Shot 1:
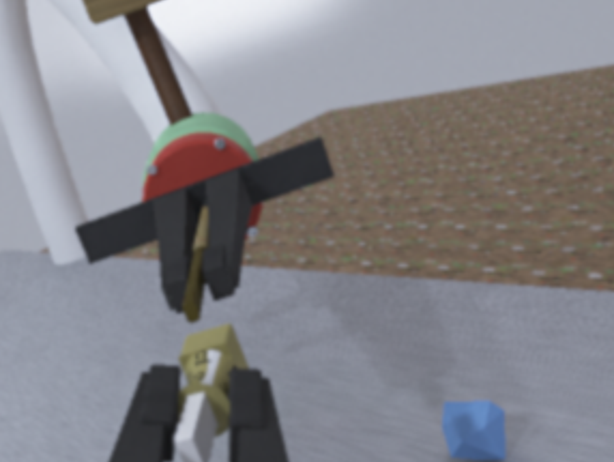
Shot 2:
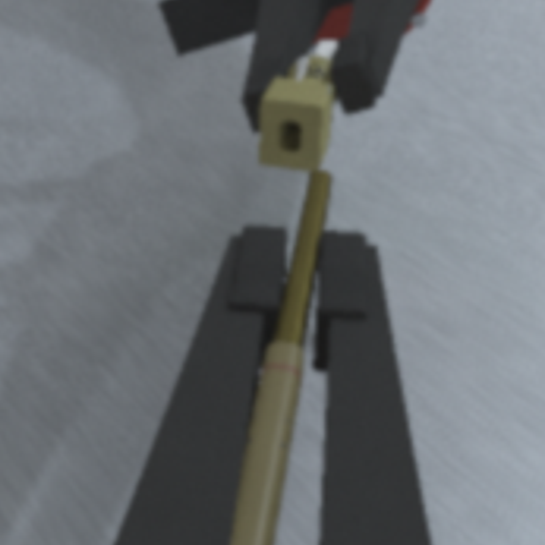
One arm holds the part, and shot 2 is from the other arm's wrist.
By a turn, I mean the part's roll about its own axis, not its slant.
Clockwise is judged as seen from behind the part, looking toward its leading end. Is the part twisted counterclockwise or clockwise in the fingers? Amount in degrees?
Counterclockwise, 22°
